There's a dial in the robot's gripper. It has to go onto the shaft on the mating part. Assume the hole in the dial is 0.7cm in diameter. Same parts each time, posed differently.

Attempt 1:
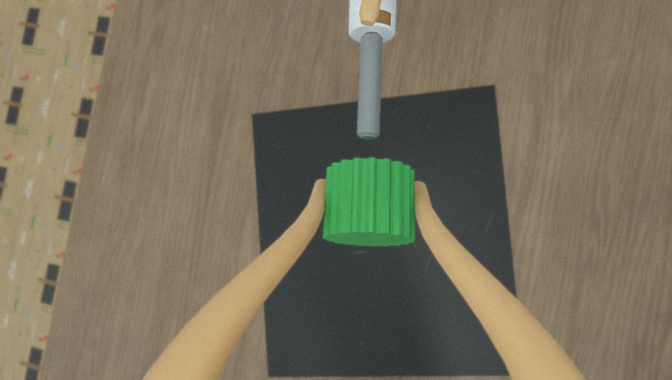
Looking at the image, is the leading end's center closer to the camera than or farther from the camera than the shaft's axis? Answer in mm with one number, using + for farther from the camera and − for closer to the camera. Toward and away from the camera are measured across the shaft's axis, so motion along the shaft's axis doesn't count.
-1.4
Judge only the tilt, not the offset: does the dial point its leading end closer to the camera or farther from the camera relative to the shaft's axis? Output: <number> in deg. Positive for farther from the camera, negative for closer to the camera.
12
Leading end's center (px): (369, 172)
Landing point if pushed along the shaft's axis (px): (371, 137)

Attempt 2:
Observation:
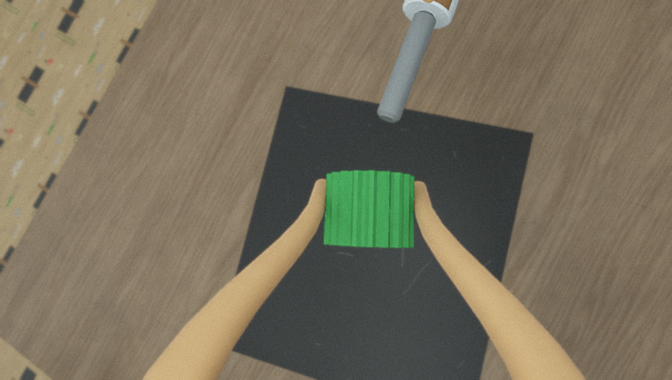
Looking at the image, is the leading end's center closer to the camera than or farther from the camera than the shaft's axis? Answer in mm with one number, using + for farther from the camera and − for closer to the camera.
8.6
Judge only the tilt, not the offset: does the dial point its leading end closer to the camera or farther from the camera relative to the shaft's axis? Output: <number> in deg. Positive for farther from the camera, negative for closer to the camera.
1
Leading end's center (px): (370, 176)
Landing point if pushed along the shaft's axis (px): (388, 127)

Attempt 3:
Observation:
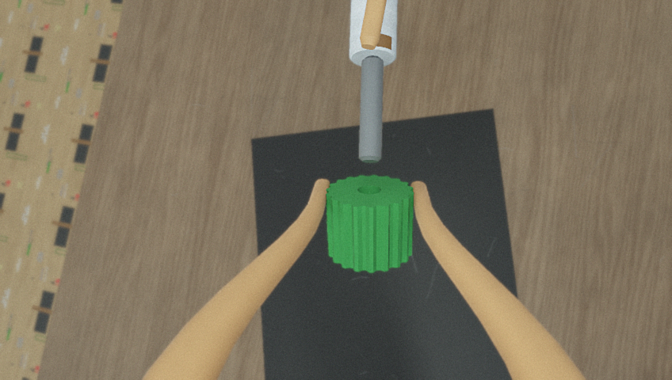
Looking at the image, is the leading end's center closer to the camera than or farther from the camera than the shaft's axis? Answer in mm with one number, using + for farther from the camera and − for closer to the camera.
0.0
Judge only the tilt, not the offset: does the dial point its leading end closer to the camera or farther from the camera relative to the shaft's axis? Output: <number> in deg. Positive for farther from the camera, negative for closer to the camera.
-29
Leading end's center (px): (369, 189)
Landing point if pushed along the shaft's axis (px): (370, 161)

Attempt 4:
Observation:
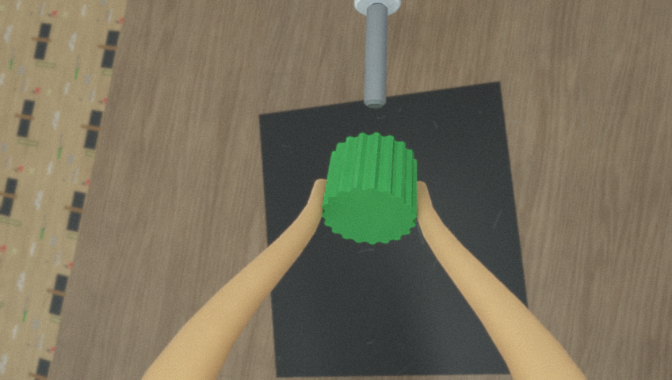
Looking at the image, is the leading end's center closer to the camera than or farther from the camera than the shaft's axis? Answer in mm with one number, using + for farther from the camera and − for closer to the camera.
0.1
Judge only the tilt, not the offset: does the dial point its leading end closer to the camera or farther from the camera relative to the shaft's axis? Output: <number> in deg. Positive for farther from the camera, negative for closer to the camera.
34
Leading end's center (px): (373, 164)
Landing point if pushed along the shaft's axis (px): (374, 105)
